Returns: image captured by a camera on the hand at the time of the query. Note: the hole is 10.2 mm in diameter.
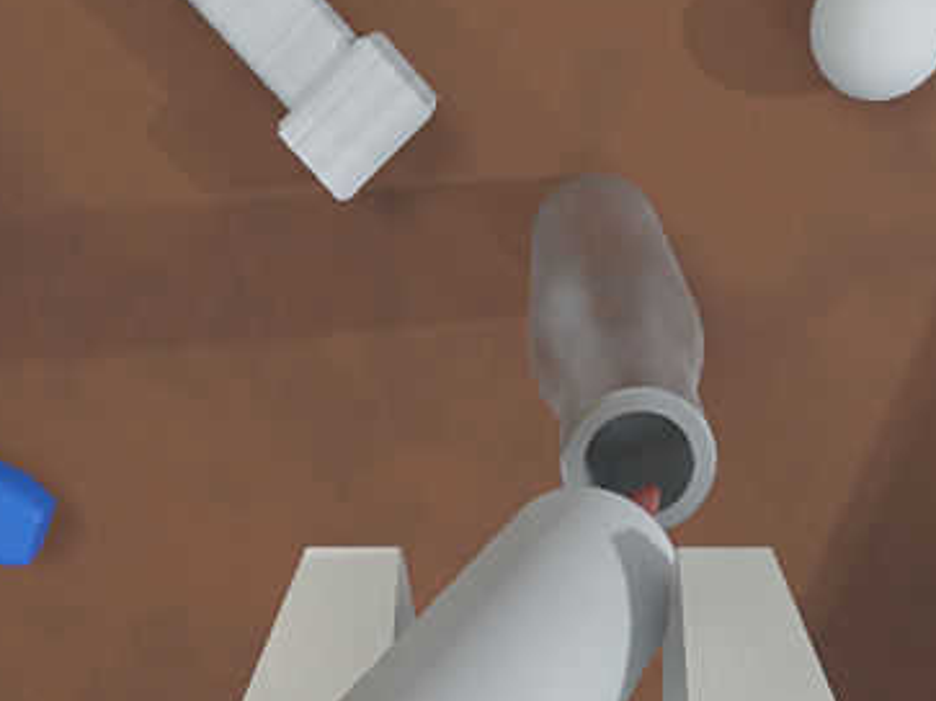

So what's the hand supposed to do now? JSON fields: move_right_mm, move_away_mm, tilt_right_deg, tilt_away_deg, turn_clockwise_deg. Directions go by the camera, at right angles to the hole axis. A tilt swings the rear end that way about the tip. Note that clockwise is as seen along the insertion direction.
{"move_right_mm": -0.5, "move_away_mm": -0.8, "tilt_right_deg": 18, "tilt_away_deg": 4, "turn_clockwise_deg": 0}
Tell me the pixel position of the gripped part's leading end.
(650, 493)
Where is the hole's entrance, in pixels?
(638, 465)
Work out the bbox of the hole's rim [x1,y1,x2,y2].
[583, 410, 694, 517]
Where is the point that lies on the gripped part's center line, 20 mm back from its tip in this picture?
(585, 581)
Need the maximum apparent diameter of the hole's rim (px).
112
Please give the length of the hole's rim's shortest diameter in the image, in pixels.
105
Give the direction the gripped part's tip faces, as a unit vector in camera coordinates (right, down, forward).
[0.32, -0.46, 0.83]
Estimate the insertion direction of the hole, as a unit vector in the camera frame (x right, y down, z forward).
[0.00, -0.49, 0.87]
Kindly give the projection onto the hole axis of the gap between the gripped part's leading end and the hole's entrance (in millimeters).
5
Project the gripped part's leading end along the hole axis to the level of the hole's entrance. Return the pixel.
(646, 472)
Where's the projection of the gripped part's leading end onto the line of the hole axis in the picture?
(642, 485)
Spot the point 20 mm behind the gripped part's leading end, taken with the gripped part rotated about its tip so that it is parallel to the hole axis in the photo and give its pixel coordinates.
(669, 587)
